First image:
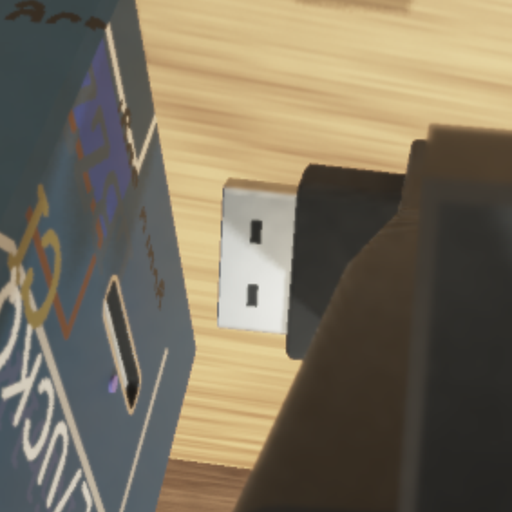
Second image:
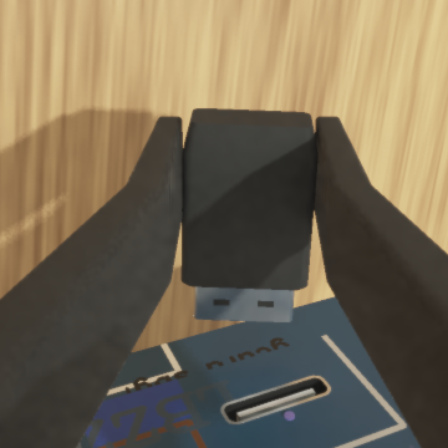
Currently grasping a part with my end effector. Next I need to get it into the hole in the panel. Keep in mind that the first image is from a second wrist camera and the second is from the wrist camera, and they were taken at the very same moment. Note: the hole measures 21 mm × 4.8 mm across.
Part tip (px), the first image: (222, 253)
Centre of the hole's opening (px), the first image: (122, 347)
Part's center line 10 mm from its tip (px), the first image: (299, 262)
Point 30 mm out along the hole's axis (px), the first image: (375, 366)
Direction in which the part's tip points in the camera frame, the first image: [-0.99, -0.11, -0.06]
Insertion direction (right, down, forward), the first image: [-1.00, -0.08, -0.03]
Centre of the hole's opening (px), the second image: (276, 399)
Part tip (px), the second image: (242, 316)
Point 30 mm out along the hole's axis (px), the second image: (279, 264)
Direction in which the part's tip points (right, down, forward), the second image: [-0.04, 0.93, 0.36]
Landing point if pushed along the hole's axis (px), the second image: (242, 350)
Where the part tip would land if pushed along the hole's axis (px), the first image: (154, 248)

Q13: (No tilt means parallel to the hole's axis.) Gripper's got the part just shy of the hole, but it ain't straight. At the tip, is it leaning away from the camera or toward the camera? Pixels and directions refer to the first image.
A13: Toward

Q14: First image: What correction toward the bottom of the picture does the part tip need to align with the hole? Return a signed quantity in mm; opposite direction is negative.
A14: 12

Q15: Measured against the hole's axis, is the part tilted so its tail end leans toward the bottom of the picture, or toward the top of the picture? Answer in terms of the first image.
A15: Down

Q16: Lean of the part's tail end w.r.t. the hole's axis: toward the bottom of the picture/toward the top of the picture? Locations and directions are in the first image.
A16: Down

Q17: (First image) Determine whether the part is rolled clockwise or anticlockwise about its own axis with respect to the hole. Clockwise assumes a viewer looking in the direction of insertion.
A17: Clockwise

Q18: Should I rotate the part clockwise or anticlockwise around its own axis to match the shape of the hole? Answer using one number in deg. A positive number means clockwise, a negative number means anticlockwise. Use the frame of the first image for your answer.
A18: -25

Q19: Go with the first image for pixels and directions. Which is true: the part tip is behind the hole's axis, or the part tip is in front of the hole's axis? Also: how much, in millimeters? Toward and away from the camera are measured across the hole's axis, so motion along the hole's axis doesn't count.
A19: 10 mm behind

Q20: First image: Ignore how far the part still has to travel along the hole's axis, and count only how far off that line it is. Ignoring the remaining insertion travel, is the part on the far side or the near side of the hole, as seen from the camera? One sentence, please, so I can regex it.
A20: It is on the far side.

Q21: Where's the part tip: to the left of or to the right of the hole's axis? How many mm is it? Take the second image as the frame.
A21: 7 mm left

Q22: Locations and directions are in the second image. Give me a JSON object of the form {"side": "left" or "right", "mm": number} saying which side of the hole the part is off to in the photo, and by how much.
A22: {"side": "left", "mm": 7}

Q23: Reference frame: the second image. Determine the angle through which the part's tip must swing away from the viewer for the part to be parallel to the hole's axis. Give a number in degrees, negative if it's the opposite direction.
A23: 1
